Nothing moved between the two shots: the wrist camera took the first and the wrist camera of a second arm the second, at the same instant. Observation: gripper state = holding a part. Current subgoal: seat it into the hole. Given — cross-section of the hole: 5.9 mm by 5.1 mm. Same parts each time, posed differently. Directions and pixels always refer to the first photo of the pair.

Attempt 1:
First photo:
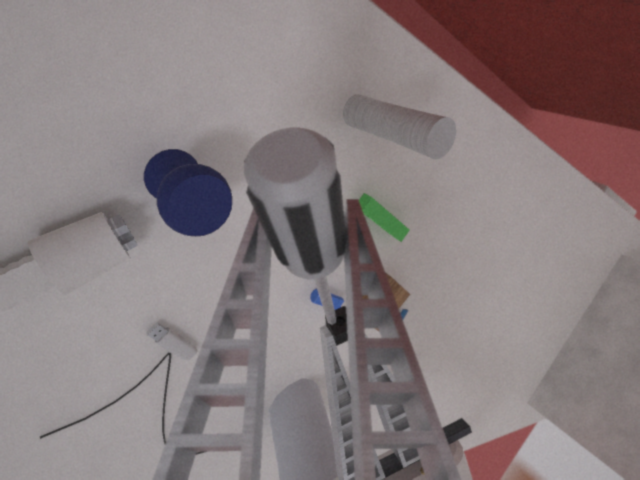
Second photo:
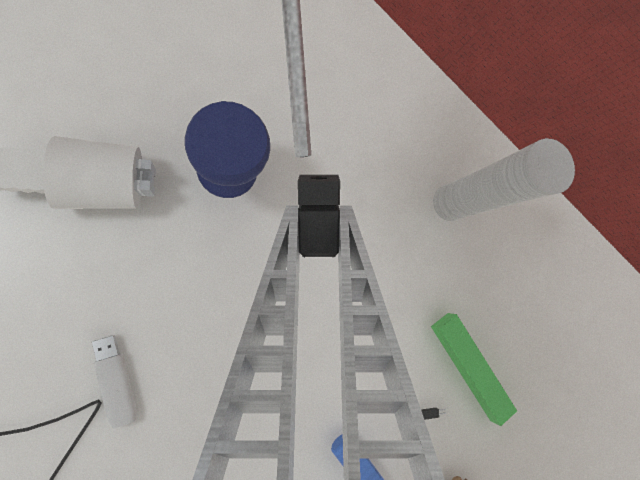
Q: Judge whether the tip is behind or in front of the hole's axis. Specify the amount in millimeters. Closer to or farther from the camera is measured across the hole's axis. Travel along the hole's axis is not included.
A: 1.9 mm in front
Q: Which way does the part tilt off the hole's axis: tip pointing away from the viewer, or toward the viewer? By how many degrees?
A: 2° away
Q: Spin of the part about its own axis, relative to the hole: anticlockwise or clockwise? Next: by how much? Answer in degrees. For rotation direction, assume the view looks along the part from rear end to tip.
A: 23° clockwise
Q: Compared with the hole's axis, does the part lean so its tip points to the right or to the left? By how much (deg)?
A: 4° right
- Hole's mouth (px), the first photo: (339, 320)

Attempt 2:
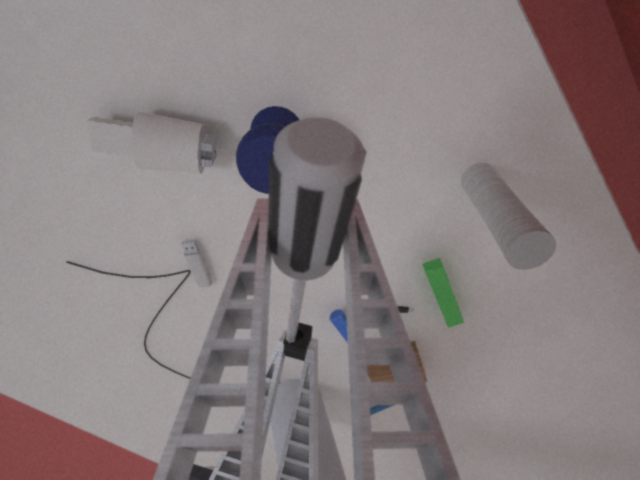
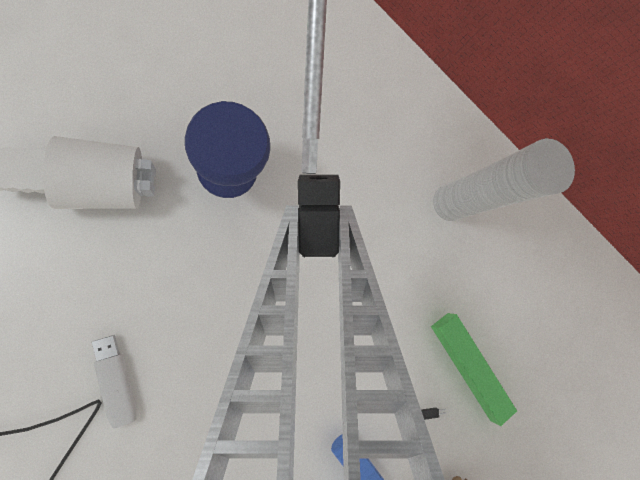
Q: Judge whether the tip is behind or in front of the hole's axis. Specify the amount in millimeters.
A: 2.2 mm in front
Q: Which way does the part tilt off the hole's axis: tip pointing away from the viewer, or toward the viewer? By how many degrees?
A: 2° toward
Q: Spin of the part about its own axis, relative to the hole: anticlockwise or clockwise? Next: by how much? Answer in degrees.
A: 3° clockwise
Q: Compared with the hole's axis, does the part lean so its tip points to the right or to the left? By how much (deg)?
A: 4° left
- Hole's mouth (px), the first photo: (298, 334)
